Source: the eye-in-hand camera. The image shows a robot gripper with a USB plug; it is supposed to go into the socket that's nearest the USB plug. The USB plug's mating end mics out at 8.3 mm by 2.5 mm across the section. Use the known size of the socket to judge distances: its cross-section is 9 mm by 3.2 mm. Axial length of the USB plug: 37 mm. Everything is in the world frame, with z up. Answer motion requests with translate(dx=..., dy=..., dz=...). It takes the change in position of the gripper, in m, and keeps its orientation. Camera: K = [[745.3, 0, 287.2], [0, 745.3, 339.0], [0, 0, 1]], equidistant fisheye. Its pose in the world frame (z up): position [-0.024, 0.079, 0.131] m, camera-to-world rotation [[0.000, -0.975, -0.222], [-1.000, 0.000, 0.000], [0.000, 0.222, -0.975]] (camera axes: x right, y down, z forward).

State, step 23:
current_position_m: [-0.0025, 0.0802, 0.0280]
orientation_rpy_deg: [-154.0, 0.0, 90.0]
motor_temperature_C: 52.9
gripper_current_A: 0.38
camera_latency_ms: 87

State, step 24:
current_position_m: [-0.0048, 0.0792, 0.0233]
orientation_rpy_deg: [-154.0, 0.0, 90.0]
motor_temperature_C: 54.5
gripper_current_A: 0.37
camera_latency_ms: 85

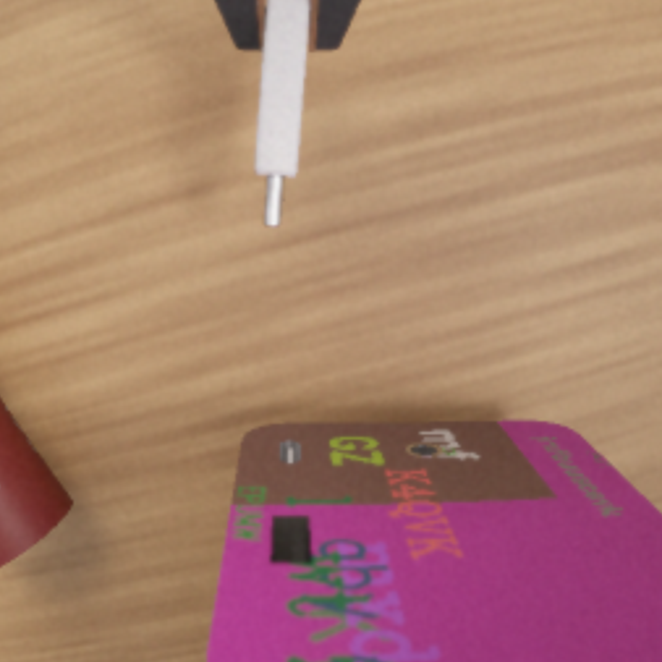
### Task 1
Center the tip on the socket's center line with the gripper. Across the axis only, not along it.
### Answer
translate(dx=0.0000, dy=-0.0025, dz=-0.0022)

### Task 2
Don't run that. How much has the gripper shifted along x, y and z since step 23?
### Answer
[-0.0023, -0.0010, -0.0047]
